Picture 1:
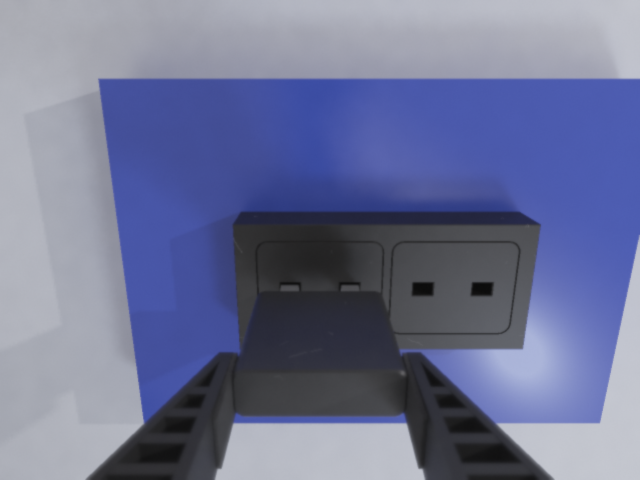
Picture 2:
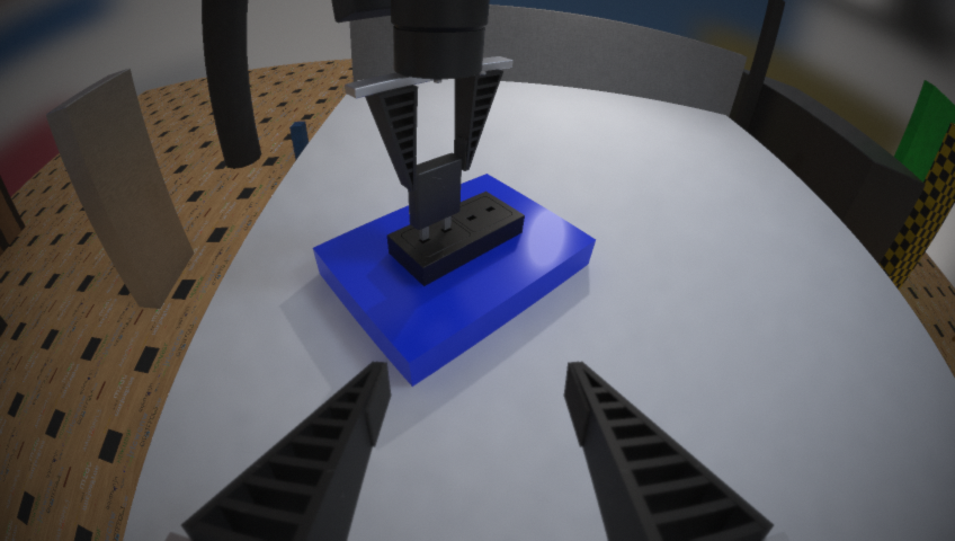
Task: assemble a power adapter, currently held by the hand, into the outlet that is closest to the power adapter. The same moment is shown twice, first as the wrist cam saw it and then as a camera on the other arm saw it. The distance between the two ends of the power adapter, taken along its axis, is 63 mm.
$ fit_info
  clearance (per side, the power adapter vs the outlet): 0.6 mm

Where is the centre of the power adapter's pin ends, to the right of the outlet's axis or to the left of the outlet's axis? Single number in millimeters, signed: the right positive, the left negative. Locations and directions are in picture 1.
0
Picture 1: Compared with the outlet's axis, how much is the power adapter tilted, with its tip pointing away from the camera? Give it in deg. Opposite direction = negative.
0
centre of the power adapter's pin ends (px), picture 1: [319, 289]
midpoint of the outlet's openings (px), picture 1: [319, 289]
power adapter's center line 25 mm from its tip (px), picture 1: [319, 321]
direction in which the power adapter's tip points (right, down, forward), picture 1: [0.00, -0.30, 0.95]
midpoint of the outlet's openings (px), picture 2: [435, 234]
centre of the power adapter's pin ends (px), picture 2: [435, 233]
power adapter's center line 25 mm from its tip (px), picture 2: [435, 207]
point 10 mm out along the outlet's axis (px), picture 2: [435, 224]
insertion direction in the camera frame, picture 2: [-0.06, 0.73, 0.68]
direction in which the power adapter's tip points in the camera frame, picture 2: [-0.06, 0.73, 0.68]
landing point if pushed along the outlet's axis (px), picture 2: [435, 234]
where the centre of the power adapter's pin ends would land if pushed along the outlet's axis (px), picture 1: [319, 288]
